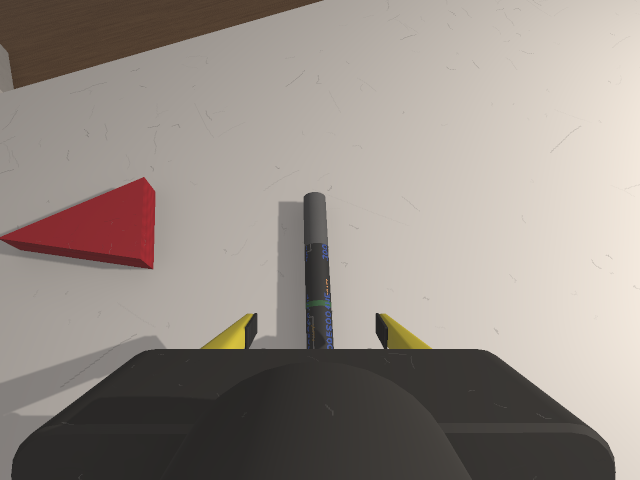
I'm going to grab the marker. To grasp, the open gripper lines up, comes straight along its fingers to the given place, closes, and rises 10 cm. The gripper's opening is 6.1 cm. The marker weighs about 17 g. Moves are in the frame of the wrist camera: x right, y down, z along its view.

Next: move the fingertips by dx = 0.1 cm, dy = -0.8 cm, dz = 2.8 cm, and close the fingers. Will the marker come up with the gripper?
No.

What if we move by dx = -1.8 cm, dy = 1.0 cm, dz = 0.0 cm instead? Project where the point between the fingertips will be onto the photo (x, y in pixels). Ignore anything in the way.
(282, 341)

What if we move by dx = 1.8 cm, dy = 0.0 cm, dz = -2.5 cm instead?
(357, 337)
